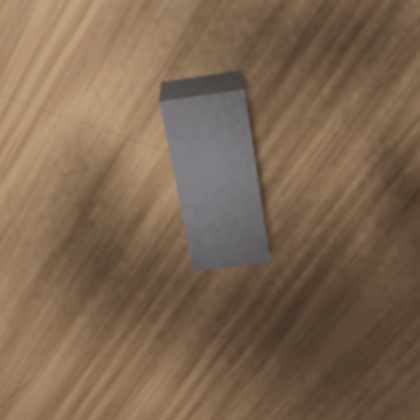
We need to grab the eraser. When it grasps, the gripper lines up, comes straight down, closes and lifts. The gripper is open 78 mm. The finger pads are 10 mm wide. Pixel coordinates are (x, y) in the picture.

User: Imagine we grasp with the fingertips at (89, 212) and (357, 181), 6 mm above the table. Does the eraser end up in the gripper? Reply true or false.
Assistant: true
